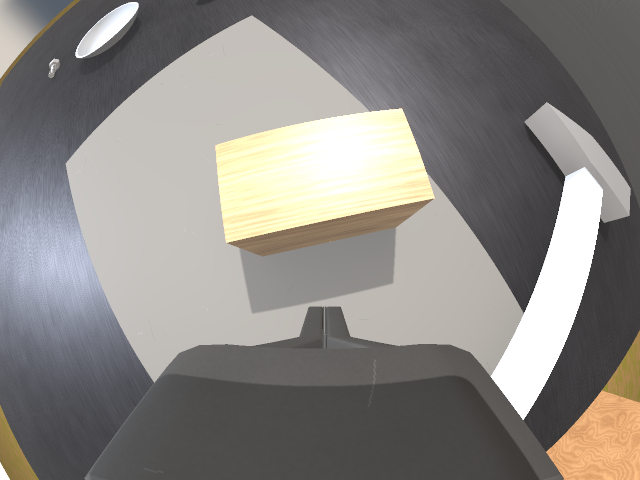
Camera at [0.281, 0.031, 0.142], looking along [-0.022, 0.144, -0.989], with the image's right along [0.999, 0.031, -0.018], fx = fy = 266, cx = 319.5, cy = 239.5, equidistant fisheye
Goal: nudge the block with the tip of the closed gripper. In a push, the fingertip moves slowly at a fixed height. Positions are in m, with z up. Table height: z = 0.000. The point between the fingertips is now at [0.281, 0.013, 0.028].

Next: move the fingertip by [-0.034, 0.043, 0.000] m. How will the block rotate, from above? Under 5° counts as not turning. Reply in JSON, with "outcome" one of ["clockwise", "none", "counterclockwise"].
{"outcome": "clockwise"}

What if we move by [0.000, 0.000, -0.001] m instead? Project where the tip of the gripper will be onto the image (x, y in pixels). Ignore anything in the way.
[324, 320]

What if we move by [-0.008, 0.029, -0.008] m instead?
[308, 254]

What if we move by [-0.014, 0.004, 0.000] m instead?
[292, 309]

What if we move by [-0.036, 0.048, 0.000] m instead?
[248, 208]

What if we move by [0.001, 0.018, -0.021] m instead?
[328, 278]

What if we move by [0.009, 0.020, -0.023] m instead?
[344, 274]

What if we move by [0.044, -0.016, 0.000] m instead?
[421, 353]
